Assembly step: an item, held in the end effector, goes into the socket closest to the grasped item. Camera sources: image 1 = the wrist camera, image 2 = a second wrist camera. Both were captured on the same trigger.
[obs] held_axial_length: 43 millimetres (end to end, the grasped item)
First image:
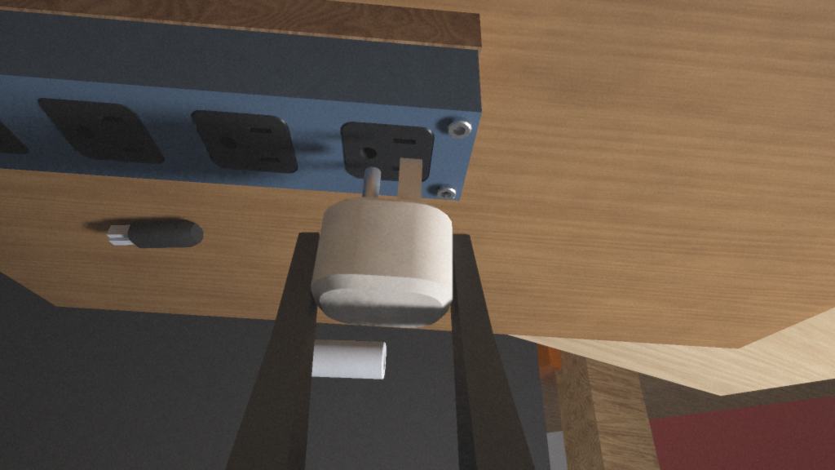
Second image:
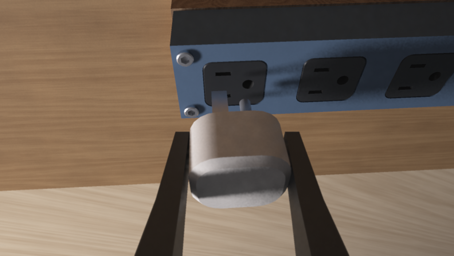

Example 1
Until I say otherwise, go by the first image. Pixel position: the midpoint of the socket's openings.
(387, 154)
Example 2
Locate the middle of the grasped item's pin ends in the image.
(392, 172)
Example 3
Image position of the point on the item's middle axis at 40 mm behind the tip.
(382, 298)
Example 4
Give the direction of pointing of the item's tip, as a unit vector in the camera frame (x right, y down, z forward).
[0.04, -0.86, 0.51]
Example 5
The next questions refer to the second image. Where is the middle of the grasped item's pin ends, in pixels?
(231, 102)
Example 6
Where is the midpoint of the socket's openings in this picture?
(234, 84)
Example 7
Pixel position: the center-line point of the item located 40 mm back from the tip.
(239, 181)
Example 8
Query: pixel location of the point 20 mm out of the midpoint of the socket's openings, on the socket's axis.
(238, 117)
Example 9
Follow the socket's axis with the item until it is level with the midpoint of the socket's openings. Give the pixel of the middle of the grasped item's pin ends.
(229, 89)
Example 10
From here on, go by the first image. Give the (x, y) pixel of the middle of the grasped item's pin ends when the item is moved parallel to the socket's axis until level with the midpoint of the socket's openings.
(394, 150)
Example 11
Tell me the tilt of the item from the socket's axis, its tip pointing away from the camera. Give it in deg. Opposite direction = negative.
-1
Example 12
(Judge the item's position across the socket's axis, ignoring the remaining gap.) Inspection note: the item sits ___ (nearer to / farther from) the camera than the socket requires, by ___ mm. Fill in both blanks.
Nearer to, 2 mm
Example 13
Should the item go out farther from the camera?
Yes
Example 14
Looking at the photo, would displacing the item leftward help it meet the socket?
Yes
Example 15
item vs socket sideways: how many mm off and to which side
2 mm, right
